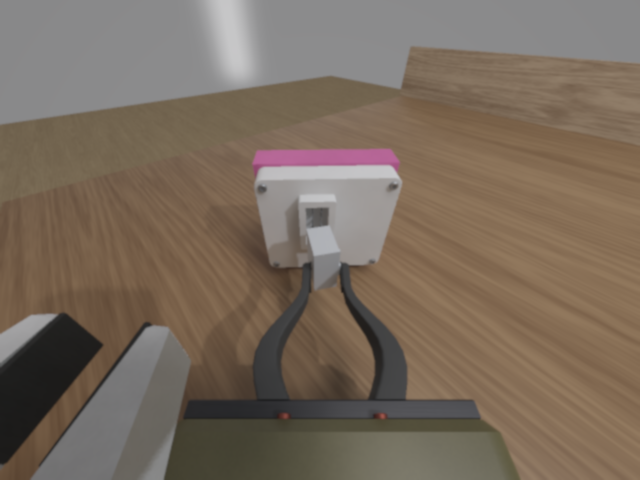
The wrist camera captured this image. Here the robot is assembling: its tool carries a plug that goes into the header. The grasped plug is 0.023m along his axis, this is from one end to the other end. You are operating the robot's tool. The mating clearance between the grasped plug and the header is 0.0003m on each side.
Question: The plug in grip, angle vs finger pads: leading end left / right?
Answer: Left

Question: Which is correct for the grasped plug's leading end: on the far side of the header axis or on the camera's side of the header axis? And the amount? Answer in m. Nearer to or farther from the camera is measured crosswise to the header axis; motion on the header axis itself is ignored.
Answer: Far side, 0.005 m

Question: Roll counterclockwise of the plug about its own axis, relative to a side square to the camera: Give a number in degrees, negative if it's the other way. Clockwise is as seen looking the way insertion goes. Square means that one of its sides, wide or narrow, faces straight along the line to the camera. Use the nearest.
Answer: -12

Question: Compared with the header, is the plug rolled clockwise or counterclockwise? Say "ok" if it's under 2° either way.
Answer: ok

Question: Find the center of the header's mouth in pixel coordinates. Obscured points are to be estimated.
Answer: (317, 227)

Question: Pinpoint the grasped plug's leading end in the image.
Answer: (317, 245)

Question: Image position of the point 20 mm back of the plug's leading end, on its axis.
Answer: (325, 268)

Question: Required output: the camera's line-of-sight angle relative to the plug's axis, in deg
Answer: 48°

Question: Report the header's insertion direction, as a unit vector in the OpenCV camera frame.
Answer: [-0.05, -0.71, 0.71]

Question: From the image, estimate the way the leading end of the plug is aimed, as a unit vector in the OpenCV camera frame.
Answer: [-0.22, -0.71, 0.67]

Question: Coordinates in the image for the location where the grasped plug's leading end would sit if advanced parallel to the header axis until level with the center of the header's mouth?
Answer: (316, 233)

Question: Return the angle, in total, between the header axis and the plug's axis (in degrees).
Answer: 10°
